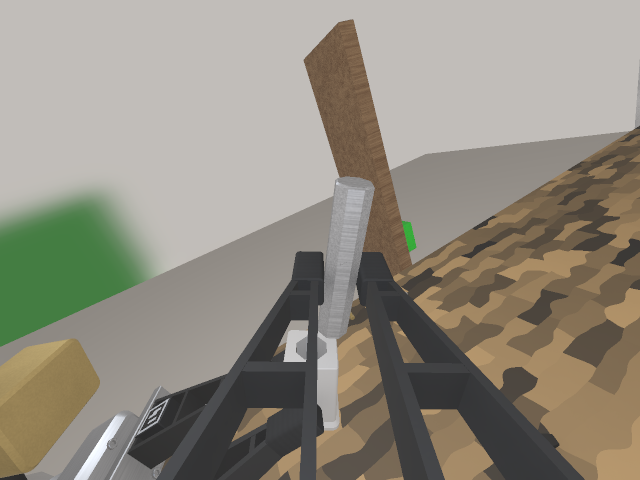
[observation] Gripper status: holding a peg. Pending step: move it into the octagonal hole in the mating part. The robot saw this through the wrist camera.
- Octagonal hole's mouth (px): (311, 347)
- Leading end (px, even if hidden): (331, 328)
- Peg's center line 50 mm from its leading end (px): (349, 219)
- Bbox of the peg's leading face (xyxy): [319, 318, 344, 338]
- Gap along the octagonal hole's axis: 6.9 mm
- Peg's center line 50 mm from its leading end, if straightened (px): (335, 212)
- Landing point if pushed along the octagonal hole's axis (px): (331, 341)
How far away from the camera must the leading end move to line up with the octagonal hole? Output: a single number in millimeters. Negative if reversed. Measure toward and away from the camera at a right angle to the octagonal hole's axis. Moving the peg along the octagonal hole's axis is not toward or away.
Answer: -3.9
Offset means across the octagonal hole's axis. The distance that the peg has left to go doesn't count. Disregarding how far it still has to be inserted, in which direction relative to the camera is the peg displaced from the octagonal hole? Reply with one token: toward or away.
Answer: away
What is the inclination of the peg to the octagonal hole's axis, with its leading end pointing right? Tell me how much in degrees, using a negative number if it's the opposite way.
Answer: -5
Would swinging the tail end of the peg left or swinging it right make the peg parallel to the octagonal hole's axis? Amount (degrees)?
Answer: Left, 5°
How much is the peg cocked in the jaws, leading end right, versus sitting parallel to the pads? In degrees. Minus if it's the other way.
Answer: -5
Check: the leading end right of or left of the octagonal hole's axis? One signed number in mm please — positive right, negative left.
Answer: 8.3
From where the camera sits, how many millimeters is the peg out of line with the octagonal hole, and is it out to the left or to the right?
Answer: 8.3 mm, to the right
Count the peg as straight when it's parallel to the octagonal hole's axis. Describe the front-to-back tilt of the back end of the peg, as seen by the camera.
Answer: Leaning toward the camera
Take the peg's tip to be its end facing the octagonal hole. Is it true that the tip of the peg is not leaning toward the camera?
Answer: Yes
